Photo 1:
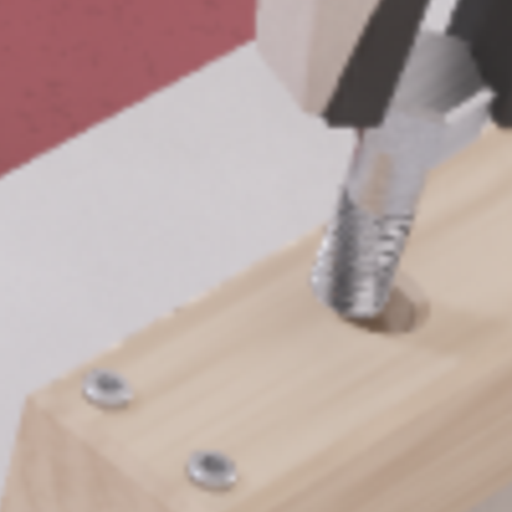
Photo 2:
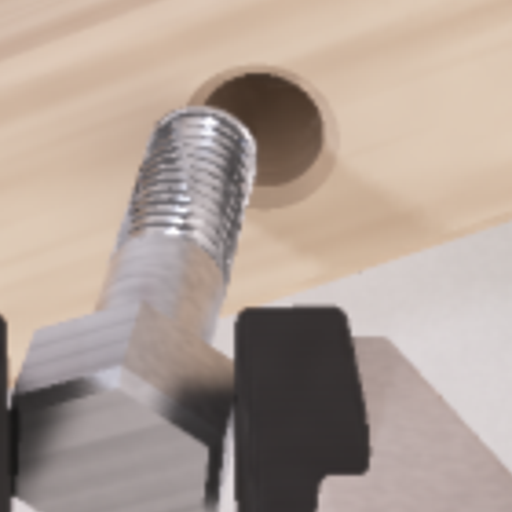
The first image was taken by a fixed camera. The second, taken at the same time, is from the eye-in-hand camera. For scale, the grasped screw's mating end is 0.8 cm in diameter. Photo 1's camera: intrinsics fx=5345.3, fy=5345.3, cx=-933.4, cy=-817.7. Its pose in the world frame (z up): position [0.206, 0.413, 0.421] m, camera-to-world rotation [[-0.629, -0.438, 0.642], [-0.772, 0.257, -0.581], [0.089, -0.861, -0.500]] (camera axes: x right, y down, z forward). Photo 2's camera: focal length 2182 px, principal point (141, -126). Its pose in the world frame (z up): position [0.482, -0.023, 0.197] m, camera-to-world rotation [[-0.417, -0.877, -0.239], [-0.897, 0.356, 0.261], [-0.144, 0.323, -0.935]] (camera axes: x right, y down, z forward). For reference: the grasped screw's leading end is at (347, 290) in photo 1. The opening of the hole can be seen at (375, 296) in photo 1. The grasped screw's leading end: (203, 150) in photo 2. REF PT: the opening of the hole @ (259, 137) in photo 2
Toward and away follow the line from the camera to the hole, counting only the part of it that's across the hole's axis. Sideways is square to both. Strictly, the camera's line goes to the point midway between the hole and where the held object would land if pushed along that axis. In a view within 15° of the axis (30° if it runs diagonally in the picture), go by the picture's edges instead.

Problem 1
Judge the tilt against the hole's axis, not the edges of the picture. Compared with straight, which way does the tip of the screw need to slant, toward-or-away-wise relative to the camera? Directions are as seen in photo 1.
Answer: Toward the camera

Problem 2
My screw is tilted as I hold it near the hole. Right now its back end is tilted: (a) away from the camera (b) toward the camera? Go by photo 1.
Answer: b

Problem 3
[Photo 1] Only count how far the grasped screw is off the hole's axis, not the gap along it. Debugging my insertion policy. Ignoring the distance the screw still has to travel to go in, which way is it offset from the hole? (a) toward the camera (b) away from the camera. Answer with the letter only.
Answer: a

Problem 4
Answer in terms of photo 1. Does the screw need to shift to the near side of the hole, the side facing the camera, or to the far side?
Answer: far

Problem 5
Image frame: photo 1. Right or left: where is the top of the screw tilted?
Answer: right

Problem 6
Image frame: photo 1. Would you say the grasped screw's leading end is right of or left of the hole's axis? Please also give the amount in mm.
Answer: Left, 2.8 mm

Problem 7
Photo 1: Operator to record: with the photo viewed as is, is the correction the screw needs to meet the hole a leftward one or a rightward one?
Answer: Rightward
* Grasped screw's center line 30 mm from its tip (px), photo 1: (415, 91)
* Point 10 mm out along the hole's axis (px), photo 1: (396, 223)
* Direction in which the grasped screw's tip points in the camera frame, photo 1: [-0.08, 0.79, 0.61]
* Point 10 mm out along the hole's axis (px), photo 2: (245, 203)
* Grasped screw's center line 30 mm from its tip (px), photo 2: (122, 432)
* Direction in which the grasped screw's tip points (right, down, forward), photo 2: [0.18, -0.44, 0.88]
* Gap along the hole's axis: 1.7 mm
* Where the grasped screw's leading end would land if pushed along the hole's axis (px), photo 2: (206, 139)
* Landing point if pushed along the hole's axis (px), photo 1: (344, 303)

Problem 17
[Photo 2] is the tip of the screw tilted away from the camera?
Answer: no

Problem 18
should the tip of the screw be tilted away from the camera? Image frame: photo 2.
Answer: yes
